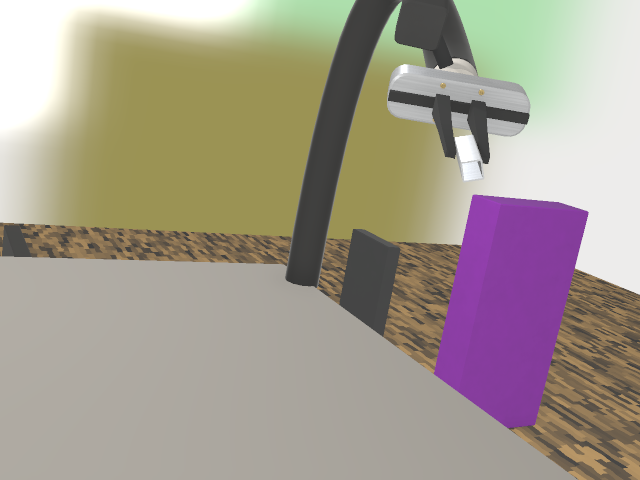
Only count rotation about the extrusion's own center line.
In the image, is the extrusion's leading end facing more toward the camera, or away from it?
Toward
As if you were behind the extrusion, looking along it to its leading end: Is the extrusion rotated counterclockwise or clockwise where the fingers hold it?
Clockwise
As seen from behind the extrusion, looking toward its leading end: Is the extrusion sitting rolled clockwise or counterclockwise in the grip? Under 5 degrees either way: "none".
Clockwise
